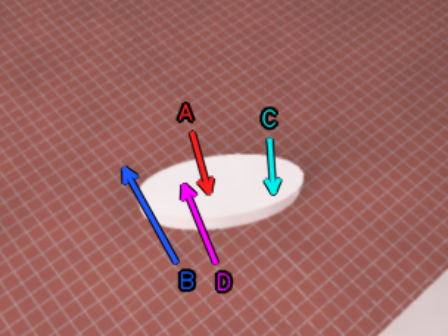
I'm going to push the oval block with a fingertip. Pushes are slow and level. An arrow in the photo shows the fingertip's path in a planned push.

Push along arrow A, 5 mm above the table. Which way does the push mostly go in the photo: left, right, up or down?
down

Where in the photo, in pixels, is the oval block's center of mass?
(221, 191)

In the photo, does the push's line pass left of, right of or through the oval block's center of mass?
Left of it

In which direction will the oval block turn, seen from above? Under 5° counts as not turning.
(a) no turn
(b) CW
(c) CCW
c
